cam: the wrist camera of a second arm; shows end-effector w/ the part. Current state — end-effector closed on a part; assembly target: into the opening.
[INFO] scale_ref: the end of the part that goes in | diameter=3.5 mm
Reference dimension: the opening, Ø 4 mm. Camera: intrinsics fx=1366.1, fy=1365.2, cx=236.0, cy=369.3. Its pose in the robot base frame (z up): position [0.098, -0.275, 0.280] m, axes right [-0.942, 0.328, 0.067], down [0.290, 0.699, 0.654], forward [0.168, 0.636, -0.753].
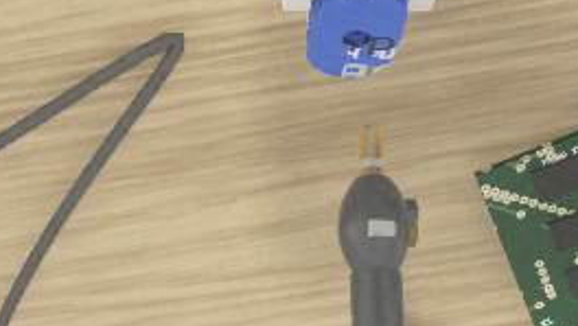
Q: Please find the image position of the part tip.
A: [370, 128]
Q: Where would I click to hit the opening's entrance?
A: [357, 38]
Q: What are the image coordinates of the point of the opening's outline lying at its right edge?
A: [372, 38]
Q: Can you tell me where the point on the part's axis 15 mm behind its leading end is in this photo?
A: [374, 236]
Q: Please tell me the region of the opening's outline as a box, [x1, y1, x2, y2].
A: [341, 30, 372, 46]
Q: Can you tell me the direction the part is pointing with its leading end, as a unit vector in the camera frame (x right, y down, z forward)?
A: [-0.01, -0.96, 0.27]
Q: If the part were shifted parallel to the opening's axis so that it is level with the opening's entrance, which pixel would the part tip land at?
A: [367, 41]
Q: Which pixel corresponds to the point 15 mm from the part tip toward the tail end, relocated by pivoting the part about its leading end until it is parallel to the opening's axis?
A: [373, 236]
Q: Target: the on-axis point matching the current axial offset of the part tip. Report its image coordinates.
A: [359, 126]
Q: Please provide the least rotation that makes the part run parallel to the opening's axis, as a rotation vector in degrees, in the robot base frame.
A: [1, 0, 0]
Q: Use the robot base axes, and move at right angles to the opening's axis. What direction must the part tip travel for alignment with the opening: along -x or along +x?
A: +x
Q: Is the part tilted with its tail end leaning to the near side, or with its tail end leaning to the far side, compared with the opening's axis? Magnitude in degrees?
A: 1° to the far side
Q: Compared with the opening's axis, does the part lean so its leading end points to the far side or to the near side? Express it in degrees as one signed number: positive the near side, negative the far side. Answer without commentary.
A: 1
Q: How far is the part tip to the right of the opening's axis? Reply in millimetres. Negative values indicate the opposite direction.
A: 1.4
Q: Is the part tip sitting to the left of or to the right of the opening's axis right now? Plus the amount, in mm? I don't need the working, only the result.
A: 1.4 mm right
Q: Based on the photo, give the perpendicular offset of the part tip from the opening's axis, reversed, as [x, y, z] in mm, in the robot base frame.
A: [1.2, -1.0, 0.2]
